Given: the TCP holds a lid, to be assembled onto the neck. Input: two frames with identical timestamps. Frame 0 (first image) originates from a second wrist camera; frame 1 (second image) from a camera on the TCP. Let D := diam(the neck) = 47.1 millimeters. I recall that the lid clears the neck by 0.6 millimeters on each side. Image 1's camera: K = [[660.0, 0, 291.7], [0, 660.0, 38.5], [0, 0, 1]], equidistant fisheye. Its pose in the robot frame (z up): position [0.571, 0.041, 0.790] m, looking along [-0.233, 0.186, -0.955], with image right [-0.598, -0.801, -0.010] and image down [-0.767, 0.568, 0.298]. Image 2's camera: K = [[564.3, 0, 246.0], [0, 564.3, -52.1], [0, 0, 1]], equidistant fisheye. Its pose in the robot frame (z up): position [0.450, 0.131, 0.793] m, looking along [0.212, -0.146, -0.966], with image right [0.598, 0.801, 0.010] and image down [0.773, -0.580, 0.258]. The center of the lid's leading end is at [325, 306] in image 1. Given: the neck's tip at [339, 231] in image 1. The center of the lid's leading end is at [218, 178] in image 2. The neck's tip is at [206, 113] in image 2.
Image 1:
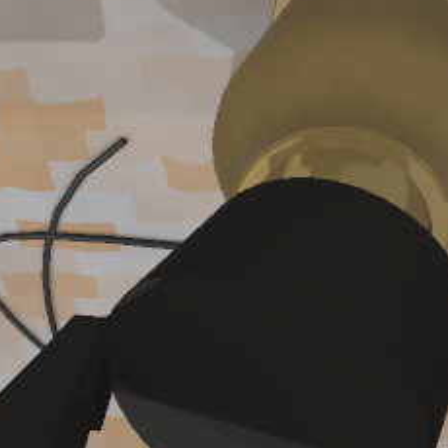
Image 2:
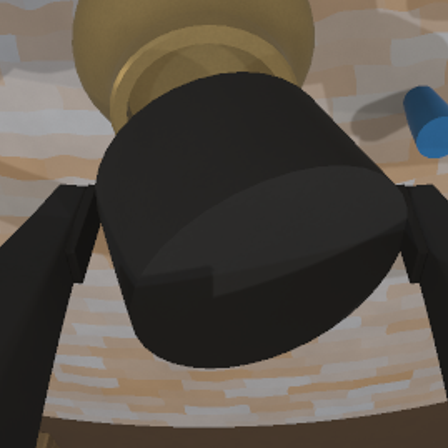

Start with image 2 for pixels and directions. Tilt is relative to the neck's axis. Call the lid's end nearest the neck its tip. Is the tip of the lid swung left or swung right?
It's swung left.
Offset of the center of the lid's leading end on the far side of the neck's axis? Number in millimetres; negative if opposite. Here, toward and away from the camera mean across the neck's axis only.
0
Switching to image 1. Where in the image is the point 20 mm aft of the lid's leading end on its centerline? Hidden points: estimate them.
[280, 377]
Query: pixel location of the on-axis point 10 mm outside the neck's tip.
[334, 257]
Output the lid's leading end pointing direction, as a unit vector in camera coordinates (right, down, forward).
[0.38, -0.23, 0.90]
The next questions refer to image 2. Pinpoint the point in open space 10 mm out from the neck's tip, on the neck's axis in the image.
[210, 137]
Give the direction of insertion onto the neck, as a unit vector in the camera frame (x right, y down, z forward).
[-0.16, -0.29, 0.95]
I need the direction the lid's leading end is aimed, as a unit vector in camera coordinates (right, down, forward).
[-0.38, -0.29, 0.88]
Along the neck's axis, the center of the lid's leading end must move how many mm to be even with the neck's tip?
25 mm
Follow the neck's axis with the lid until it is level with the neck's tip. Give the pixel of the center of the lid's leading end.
[206, 112]
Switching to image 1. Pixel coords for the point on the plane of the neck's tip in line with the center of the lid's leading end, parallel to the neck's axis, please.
[339, 232]
